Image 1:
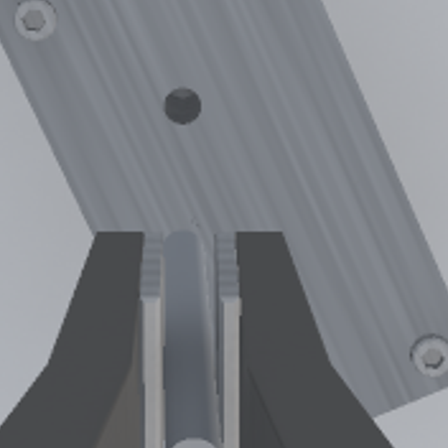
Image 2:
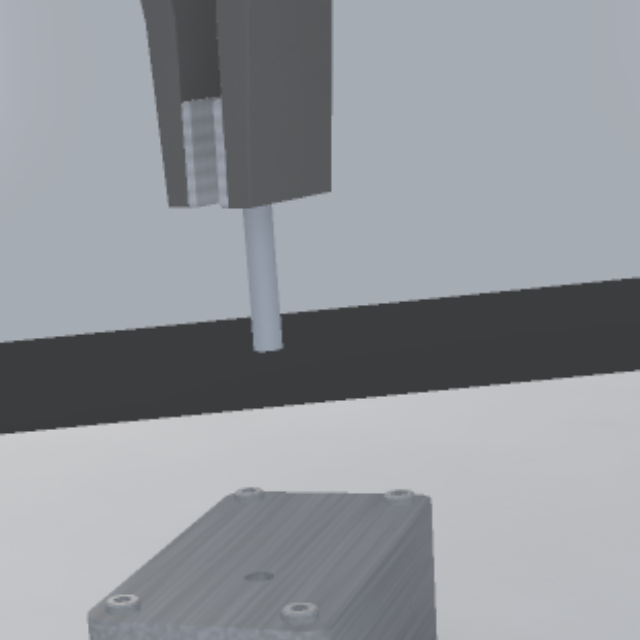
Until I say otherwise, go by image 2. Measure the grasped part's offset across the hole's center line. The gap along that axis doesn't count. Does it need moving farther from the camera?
No.

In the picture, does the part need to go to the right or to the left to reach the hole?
It needs to go to the left.

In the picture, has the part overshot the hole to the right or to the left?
It has overshot to the right.
